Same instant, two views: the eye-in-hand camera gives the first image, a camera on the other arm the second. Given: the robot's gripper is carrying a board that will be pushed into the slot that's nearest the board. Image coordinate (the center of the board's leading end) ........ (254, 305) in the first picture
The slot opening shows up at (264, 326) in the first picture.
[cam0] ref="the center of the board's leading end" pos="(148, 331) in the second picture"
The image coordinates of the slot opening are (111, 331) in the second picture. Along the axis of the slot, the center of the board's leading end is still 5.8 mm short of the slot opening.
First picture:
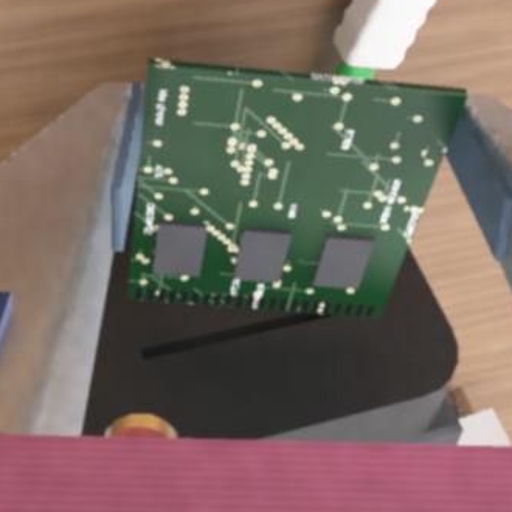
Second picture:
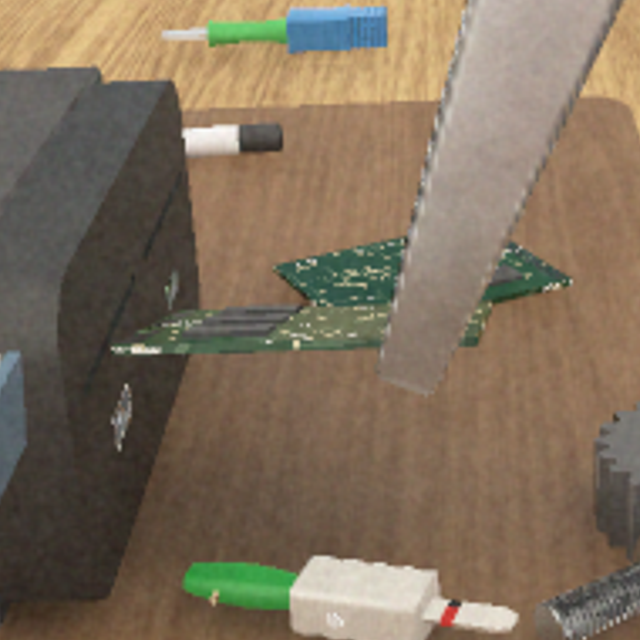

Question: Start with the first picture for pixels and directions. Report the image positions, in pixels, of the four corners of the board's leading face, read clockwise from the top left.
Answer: (130, 292), (376, 311), (377, 318), (129, 300)

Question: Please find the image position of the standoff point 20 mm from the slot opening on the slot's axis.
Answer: (274, 261)

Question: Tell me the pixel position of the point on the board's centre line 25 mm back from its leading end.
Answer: (275, 219)

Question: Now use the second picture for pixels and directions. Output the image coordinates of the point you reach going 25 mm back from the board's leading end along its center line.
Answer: (293, 327)

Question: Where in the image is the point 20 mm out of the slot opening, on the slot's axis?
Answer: (228, 327)

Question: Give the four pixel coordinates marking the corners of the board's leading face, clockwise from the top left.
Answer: (111, 345), (178, 310), (179, 319), (112, 355)

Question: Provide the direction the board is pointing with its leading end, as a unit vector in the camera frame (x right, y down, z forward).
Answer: [-0.99, 0.02, 0.11]

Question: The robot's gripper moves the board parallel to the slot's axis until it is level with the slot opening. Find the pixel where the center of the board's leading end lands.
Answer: (114, 332)

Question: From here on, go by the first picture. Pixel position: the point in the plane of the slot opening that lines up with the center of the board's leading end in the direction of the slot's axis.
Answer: (252, 323)

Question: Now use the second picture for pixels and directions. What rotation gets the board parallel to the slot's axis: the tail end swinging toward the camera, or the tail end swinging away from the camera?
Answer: Away

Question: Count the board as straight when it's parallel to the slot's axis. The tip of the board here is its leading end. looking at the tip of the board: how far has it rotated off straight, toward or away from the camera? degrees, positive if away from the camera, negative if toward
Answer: +3.4°

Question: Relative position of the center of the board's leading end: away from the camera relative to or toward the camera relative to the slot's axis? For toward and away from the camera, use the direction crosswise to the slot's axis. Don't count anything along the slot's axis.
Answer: Away

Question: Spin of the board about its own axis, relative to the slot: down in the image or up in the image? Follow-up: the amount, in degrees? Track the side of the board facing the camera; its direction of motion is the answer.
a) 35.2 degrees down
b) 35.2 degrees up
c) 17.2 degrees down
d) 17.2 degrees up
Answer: d

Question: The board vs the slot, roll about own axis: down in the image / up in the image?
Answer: Up

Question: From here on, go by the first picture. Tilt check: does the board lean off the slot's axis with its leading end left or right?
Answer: Left
